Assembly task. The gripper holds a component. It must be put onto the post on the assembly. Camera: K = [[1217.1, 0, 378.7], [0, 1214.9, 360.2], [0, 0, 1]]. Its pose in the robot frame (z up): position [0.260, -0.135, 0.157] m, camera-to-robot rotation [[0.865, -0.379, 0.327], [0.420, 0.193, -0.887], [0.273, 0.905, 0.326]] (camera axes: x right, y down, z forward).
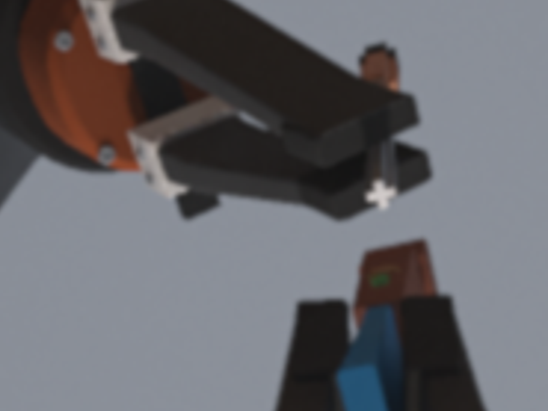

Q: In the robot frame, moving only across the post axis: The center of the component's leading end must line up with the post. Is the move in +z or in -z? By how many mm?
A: -z, 3.2 mm
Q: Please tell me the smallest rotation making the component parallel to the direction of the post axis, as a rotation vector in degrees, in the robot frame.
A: [11, 6, -1]
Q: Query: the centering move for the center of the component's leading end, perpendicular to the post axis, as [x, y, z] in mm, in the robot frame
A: [-2.5, -0.7, -3.2]
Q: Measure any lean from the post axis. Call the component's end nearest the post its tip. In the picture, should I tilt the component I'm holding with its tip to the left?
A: Yes
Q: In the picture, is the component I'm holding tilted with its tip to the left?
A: No
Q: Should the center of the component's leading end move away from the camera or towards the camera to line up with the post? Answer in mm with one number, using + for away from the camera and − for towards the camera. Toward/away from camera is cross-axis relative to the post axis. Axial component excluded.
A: -2.5
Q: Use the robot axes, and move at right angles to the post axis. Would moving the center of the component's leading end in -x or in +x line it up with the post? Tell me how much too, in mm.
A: -x, 2.5 mm
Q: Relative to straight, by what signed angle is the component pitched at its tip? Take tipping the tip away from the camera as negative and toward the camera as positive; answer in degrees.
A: -12°
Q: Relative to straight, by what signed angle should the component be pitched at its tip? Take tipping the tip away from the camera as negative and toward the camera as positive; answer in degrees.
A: +12°
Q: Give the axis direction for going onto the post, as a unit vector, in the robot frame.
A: [0.47, -0.86, -0.18]
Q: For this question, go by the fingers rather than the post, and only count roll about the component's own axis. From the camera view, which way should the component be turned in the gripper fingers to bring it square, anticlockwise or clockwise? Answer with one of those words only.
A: clockwise
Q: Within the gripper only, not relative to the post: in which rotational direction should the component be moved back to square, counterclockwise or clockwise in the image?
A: Clockwise
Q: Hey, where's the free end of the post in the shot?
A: (381, 194)
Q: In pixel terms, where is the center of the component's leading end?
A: (401, 275)
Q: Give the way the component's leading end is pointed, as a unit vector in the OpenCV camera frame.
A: [0.07, -0.32, 0.95]
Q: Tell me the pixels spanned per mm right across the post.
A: 5.3
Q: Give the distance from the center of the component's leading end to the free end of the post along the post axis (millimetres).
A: 29.4 mm
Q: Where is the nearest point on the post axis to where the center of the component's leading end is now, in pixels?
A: (381, 262)
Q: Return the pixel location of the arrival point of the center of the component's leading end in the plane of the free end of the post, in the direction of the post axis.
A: (398, 206)
